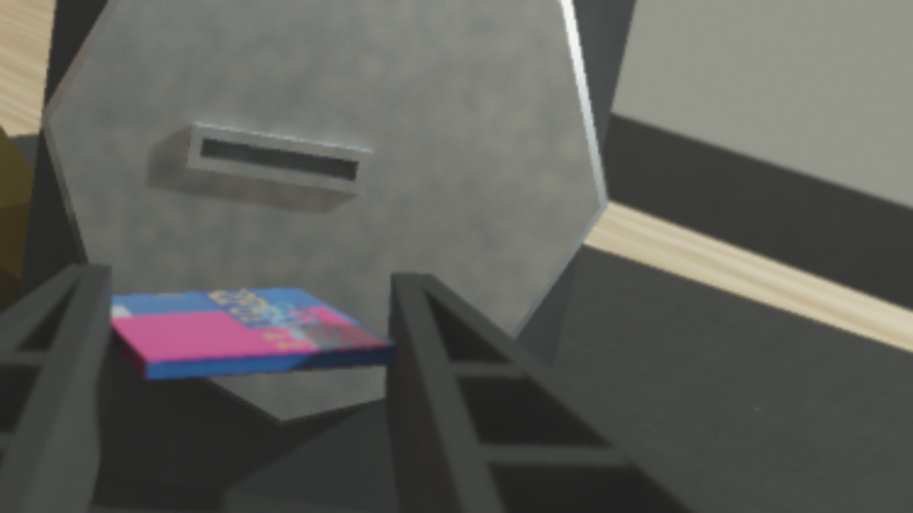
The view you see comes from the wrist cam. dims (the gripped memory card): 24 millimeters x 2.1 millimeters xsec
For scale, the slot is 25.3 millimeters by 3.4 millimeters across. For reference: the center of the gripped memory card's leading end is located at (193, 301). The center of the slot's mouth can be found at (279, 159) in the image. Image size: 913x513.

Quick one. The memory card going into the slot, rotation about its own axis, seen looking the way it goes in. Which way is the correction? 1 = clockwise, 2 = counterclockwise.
1

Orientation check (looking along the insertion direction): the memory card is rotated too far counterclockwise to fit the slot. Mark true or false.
True

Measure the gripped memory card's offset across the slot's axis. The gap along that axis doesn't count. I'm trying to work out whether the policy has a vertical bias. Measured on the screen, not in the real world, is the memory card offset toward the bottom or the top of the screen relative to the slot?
Top

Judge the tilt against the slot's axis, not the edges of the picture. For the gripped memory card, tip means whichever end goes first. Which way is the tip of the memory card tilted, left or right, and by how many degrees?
Left, 15.8 degrees

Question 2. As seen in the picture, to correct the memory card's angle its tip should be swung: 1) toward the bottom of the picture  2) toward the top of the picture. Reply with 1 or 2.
2

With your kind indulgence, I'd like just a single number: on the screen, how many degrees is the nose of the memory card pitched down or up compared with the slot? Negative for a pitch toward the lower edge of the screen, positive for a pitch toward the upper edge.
-8.4°
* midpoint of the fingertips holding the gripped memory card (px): (250, 332)
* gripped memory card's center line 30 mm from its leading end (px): (268, 357)
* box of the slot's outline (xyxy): [199, 137, 358, 181]
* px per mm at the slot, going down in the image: 6.1
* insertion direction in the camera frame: [-0.01, -0.27, 0.96]
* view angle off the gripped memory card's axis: 16.9 deg
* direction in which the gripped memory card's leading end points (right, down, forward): [-0.29, -0.12, 0.95]
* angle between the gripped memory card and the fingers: 19.7 deg

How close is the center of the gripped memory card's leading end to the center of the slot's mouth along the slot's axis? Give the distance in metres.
Unclear from nearly end-on: roughly 0.0560 to 0.0810 m. A side view would help.
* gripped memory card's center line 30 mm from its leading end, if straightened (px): (180, 408)
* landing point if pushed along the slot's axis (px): (212, 146)
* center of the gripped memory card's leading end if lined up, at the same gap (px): (289, 319)
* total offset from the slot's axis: 0.0109 m
